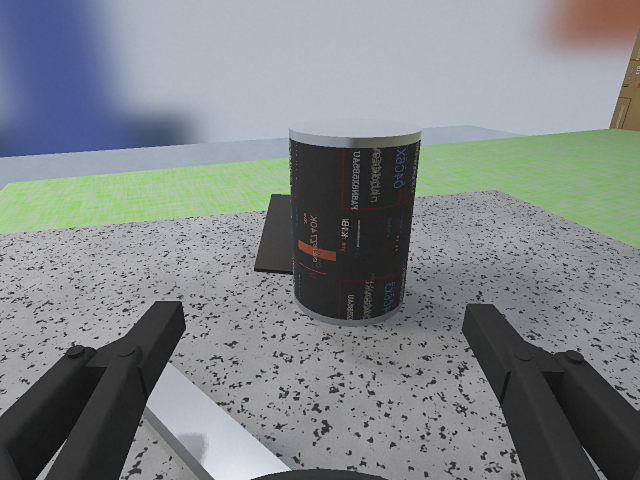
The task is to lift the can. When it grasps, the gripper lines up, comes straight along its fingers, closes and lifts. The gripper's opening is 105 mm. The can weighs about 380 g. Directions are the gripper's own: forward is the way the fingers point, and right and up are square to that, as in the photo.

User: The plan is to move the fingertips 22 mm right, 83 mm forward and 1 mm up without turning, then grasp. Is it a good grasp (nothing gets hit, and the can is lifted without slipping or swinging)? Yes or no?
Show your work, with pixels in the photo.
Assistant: Open fingertips: [270, 228] and [454, 230]
Their height above the table: 56 mm
Way in: clear.
The fingers overlap it by 16 mm from their tips.
They meet a corner or a slope.
That's too steep for friction to hold.
Answer: No

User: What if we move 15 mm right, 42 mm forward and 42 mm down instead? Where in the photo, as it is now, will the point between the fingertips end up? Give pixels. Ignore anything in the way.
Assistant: [352, 336]

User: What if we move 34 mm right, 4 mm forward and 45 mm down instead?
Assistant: [400, 397]

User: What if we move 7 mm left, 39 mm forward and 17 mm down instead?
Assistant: [308, 296]

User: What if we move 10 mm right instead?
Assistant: [350, 316]
